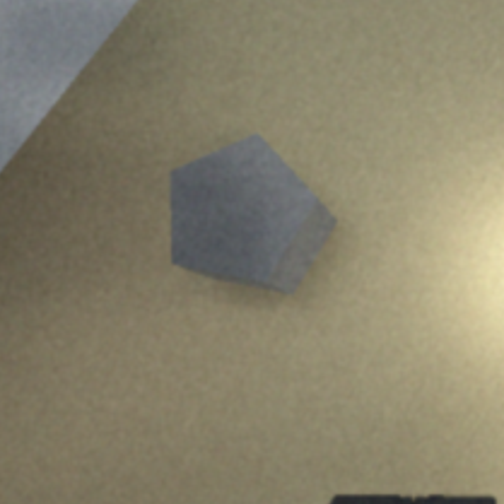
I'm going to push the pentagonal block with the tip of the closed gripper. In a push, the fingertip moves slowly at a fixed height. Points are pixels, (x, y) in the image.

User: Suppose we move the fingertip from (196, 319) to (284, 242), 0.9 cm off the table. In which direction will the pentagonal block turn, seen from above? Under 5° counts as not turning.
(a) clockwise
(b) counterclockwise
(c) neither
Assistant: b
